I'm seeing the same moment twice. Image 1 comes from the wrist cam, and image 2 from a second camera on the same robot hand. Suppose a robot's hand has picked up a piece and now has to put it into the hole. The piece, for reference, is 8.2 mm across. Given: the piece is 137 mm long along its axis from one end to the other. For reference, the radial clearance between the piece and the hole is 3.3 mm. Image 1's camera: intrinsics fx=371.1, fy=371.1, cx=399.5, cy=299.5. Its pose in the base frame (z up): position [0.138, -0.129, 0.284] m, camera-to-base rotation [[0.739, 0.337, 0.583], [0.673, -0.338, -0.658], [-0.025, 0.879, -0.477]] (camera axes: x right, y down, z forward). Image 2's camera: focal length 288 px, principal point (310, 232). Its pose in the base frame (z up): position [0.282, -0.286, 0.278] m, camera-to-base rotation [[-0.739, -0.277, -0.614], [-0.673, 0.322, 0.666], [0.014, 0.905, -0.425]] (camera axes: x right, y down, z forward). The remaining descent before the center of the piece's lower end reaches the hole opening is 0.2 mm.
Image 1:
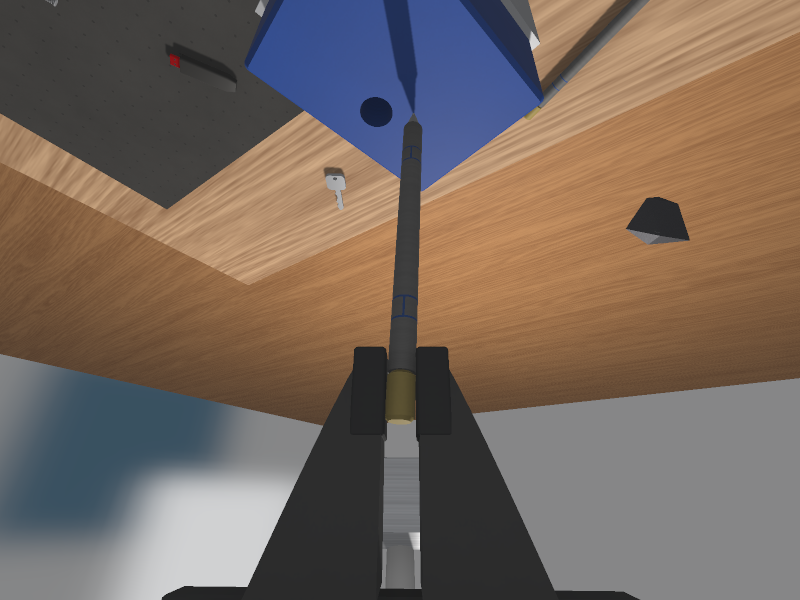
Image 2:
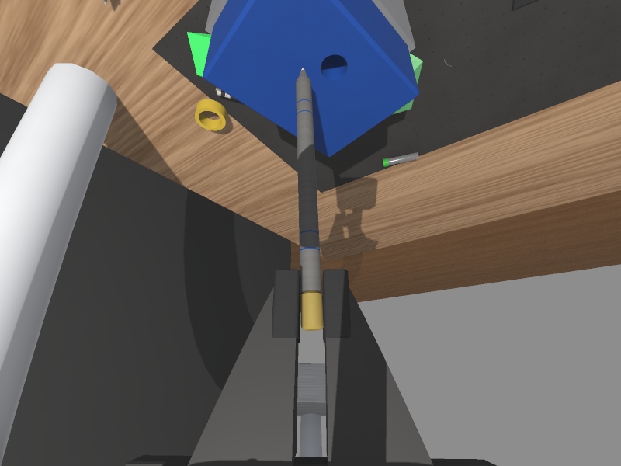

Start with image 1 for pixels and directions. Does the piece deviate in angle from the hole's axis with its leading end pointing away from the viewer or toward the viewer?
away
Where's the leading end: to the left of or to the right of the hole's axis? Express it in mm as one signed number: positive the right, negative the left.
17
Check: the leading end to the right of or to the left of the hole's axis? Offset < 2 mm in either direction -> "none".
right
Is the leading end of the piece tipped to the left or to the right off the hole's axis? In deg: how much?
right, 1.4 degrees
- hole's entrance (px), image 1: (376, 112)
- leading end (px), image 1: (413, 113)
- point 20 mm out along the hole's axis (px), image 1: (373, 142)
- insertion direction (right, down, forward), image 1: [0.02, -0.88, 0.48]
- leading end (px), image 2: (302, 68)
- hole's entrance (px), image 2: (333, 67)
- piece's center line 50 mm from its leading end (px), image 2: (305, 140)
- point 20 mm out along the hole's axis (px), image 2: (335, 93)
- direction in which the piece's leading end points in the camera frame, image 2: [-0.04, -0.92, 0.39]
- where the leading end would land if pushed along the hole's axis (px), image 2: (302, 67)
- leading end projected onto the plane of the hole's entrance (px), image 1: (413, 113)
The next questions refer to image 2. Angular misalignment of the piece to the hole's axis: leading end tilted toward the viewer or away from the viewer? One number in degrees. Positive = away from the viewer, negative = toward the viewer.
-2.0
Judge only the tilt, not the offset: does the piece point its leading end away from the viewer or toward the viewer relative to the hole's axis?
toward
